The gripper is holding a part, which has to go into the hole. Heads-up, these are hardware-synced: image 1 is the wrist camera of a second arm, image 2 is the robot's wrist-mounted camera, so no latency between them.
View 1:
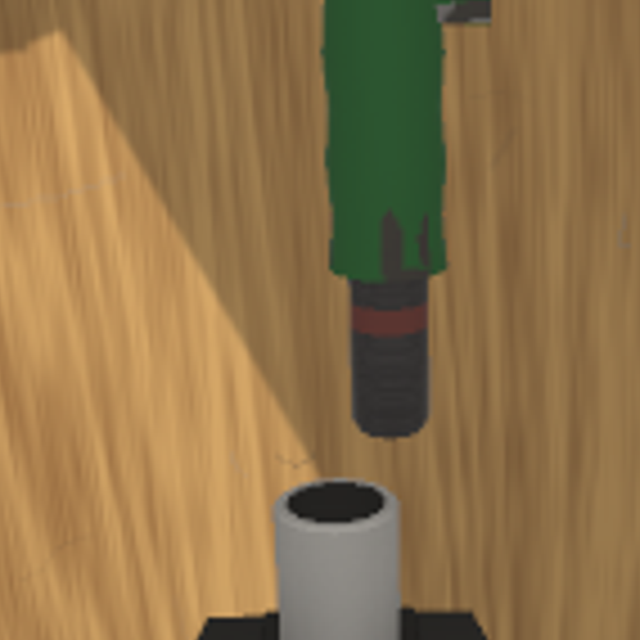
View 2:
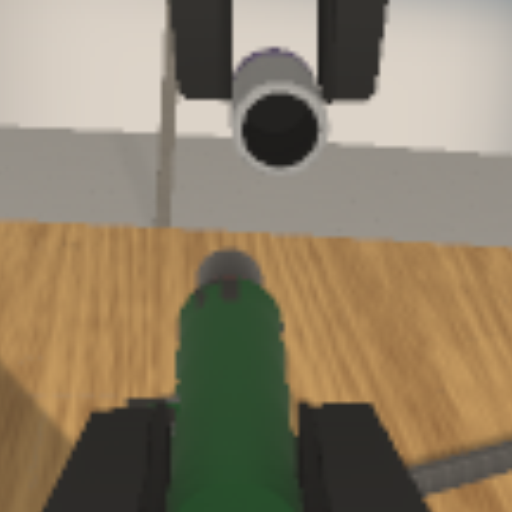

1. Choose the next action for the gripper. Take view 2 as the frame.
Move the part 8 mm to the right and 18 mm toward the viewer. Then slide it straight in.
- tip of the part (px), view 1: (390, 426)
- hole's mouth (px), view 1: (336, 502)
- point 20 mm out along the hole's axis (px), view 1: (329, 299)
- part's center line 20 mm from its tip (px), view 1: (387, 245)
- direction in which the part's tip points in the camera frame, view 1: [0.04, 0.89, 0.45]
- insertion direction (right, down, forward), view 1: [0.04, 0.89, 0.45]
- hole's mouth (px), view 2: (280, 130)
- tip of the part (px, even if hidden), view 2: (229, 276)
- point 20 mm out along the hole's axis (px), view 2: (287, 173)
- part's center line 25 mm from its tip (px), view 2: (231, 351)
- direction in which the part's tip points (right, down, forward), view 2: [0.05, -0.38, 0.92]
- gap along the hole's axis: 0 mm
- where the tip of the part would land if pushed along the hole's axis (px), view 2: (229, 276)
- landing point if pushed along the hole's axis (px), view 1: (390, 427)
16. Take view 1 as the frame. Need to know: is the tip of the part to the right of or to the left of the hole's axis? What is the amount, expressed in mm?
6 mm right
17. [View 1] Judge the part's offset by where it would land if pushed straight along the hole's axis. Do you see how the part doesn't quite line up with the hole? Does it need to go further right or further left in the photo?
It needs to go further left.
